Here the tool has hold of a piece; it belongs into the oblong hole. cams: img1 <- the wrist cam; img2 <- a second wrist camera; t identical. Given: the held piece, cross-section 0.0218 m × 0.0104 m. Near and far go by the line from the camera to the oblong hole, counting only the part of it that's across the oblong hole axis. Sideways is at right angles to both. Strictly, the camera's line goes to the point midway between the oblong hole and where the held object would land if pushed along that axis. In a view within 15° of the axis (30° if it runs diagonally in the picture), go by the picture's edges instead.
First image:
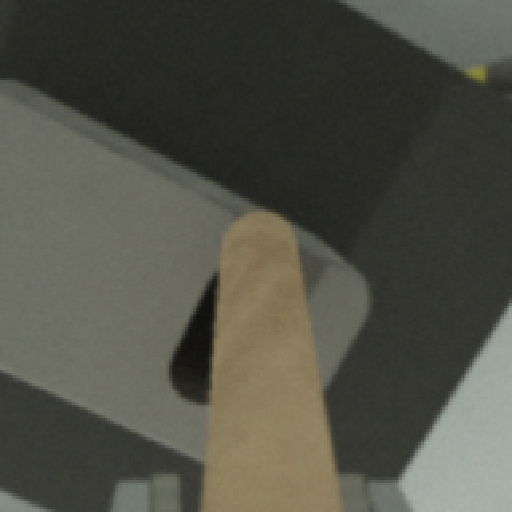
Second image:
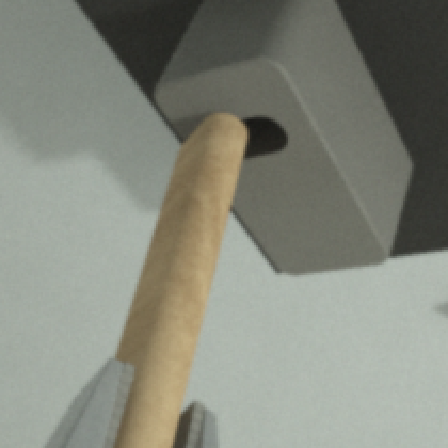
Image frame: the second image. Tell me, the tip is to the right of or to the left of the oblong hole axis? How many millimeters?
6 mm left
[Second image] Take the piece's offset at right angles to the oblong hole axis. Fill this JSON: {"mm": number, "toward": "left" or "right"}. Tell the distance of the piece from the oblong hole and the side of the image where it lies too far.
{"mm": 6, "toward": "left"}
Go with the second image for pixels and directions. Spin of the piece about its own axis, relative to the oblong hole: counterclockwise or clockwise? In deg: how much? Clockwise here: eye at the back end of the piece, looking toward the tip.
25° counterclockwise
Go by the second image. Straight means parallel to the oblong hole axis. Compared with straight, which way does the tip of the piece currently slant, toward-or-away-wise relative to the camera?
Away from the camera
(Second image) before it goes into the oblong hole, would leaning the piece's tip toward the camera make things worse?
no
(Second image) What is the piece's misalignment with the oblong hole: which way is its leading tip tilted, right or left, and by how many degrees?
Left, 6 degrees
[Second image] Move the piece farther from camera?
No
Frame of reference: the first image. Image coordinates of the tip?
[256, 290]
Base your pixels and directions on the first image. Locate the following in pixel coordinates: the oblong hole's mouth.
[221, 336]
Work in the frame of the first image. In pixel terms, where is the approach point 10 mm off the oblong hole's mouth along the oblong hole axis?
[226, 352]
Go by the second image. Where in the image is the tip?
[212, 144]
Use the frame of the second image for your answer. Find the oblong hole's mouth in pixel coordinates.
[245, 139]
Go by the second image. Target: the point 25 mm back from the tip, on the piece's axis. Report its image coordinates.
[191, 220]
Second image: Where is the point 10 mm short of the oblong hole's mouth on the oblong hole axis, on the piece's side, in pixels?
[233, 168]
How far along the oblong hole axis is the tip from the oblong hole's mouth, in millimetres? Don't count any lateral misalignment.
1 mm
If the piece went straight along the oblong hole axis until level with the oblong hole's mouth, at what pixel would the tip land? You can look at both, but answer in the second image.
[214, 141]
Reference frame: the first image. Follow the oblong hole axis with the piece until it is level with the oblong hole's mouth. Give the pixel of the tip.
[255, 288]
